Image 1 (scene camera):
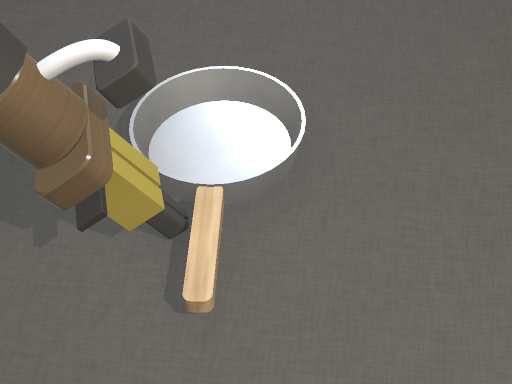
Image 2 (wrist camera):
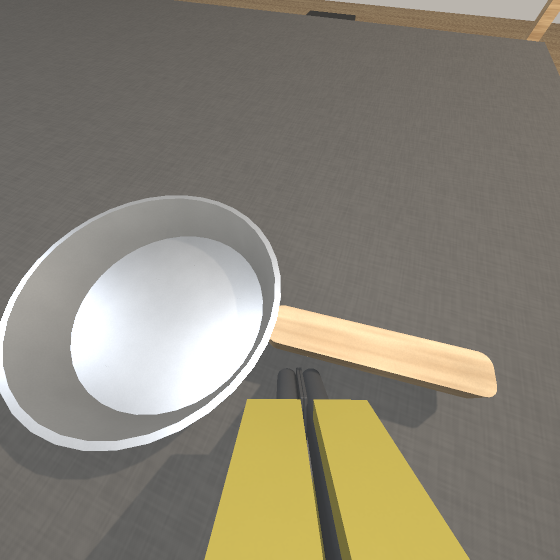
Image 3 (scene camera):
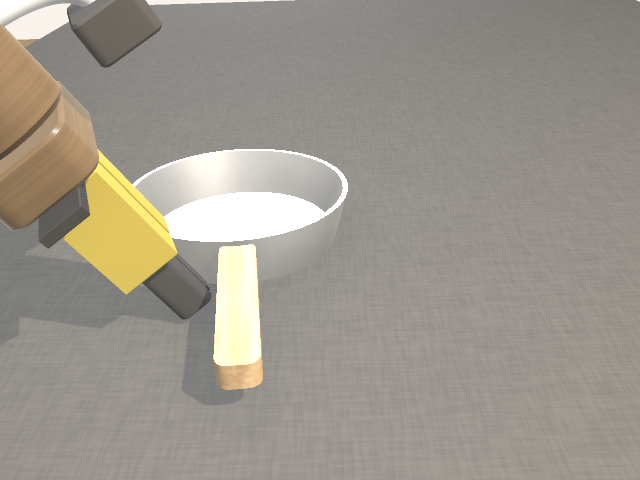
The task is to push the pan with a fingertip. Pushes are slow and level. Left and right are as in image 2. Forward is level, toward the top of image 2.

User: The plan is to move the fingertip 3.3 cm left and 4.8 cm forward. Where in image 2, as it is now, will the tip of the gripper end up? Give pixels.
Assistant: (247, 309)

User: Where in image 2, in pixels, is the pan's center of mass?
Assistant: (177, 307)

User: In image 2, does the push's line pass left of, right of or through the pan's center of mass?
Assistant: Right of it

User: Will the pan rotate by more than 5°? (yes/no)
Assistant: yes

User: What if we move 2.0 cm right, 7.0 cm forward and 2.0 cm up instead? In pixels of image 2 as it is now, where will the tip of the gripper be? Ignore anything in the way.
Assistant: (327, 265)

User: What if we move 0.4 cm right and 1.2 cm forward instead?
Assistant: (304, 365)
